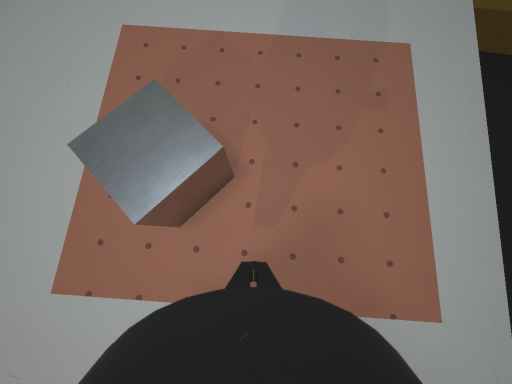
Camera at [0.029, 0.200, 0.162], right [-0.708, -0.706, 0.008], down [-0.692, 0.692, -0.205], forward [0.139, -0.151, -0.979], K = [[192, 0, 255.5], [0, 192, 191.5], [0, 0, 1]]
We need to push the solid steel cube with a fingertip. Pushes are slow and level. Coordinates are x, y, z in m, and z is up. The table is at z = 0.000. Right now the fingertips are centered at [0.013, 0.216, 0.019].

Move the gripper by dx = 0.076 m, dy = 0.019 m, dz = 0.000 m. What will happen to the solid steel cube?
It slides, and turns clockwise by about 20° (seen from above).

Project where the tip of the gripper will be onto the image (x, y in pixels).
[163, 208]

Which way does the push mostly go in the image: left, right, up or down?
left

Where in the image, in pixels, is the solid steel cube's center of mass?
[169, 164]

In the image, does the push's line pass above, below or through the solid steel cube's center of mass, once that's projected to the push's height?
Below it

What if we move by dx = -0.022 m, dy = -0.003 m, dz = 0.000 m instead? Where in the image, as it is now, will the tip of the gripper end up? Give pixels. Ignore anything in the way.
[279, 285]
